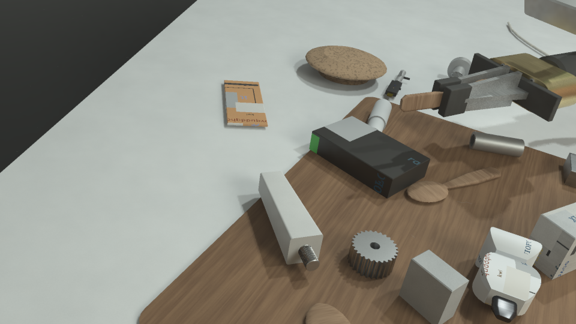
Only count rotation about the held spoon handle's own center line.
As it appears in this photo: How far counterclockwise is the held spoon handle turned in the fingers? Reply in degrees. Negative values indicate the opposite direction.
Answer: 8
